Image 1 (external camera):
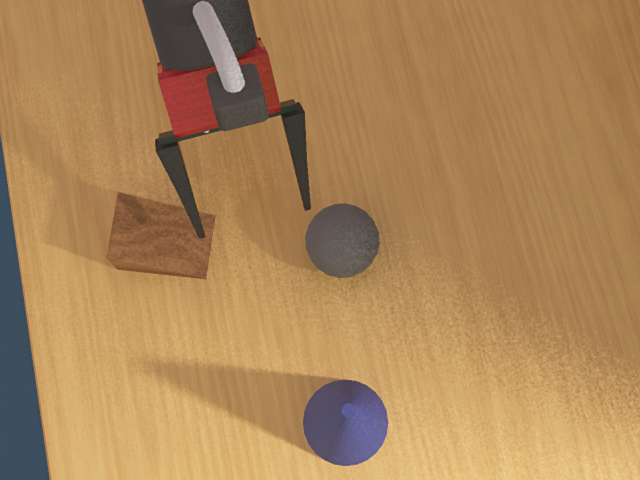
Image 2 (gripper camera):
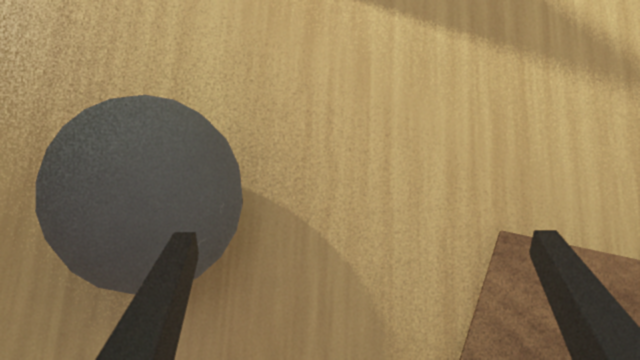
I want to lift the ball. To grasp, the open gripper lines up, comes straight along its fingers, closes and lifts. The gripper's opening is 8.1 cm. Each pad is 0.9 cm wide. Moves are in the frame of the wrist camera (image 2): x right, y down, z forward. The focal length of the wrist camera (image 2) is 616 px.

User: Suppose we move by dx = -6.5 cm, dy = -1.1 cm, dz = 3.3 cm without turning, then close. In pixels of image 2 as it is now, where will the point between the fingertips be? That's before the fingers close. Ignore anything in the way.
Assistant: (137, 194)

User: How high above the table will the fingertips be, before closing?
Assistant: 3.9 cm

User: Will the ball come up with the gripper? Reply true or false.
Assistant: true
